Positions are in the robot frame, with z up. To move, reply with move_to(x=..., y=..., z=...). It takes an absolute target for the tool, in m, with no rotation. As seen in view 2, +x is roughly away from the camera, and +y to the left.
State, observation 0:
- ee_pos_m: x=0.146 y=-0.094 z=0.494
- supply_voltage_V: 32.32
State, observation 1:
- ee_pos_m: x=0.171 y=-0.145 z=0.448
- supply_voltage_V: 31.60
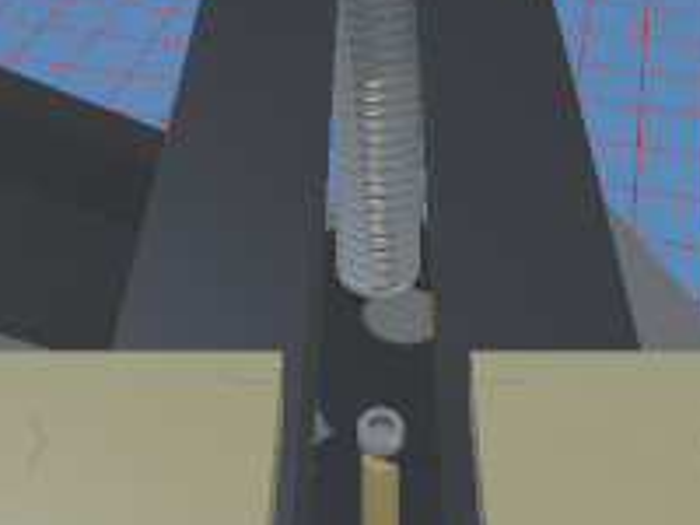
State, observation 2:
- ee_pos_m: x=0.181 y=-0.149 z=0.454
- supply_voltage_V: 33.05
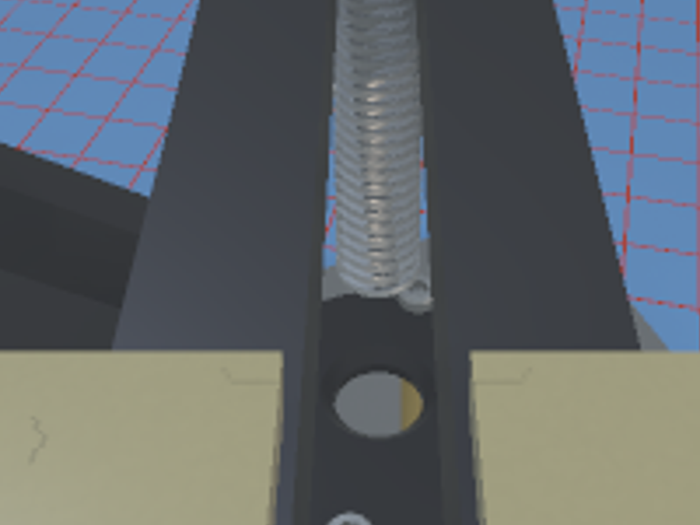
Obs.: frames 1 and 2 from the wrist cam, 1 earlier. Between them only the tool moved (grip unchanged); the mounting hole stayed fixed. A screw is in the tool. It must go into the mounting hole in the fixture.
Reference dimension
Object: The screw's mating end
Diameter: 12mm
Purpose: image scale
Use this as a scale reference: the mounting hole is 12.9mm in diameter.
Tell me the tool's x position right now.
0.181 m
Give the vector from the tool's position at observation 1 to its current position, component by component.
x=0.010 y=-0.004 z=0.006
